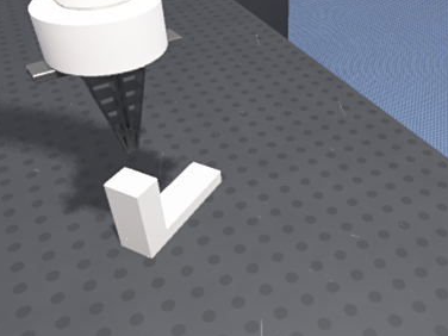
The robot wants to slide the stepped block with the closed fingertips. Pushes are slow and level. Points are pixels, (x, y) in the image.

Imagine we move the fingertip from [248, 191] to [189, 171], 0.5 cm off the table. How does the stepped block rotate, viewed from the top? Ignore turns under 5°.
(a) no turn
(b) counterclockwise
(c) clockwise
b
